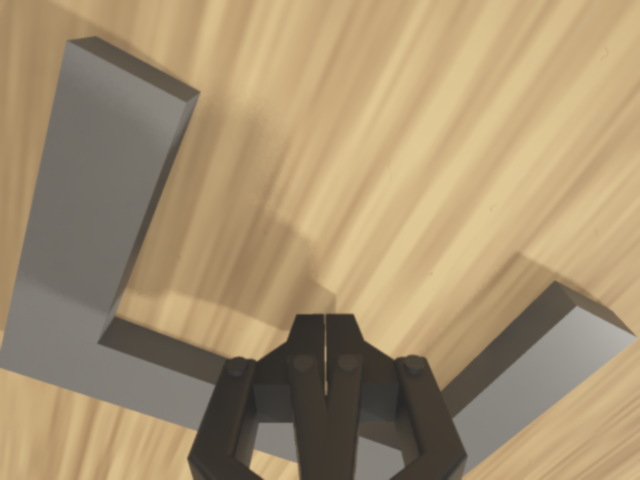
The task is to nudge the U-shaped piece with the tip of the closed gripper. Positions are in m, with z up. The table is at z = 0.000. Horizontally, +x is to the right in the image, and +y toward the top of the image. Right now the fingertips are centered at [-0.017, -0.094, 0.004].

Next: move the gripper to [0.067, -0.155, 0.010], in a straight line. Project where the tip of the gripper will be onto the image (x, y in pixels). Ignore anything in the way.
[566, 477]

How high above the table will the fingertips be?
0.010 m

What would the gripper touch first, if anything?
The U-shaped piece
